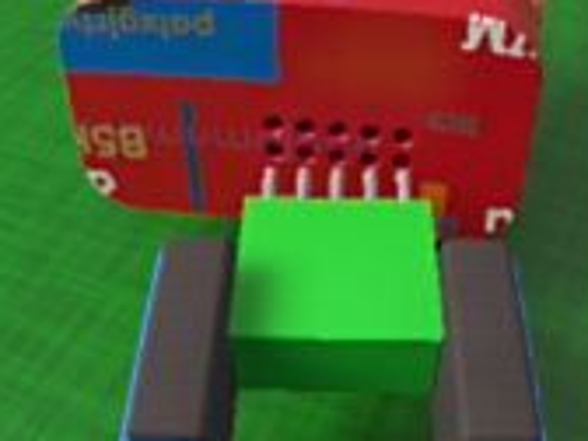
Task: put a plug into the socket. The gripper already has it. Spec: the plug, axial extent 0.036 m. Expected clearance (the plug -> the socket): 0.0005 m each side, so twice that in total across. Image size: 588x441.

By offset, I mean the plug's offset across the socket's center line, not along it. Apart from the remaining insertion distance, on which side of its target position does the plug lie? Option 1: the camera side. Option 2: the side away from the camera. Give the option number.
2
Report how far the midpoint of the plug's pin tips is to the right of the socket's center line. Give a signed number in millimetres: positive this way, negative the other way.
1.6
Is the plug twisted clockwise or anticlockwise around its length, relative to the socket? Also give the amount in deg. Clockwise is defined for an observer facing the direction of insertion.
0°
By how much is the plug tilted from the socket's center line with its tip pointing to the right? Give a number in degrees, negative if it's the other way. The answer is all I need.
-8
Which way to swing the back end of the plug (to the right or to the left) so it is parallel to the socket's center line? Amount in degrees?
Left, 8°
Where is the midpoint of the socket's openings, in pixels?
(337, 144)
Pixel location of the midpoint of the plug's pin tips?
(338, 186)
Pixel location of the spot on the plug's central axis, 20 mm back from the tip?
(336, 276)
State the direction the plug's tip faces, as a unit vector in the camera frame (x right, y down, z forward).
[0.00, -0.74, 0.67]
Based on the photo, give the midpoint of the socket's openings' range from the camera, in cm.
13.8 cm
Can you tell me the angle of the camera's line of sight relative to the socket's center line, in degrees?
37°
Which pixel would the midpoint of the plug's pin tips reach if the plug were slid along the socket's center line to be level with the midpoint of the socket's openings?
(342, 167)
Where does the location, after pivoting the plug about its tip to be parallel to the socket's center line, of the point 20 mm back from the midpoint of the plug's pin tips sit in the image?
(317, 275)
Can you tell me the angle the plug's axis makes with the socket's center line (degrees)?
8°
